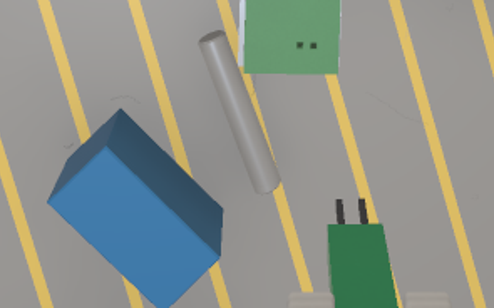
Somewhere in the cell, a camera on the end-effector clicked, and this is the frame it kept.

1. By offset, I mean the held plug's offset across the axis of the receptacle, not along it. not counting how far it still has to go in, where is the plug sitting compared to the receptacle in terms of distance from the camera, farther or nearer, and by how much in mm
nearer, 2.5 mm

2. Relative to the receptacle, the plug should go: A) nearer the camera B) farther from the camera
B

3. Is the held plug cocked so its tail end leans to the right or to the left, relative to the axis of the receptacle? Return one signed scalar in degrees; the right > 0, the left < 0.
-4

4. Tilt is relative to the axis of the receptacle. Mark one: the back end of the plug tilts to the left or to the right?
left

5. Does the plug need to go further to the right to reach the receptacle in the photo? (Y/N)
N

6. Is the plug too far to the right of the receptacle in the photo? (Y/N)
Y
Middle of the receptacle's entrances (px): [306, 45]
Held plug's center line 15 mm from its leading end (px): [358, 269]
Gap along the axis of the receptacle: 81.1 mm
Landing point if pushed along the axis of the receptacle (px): [309, 35]
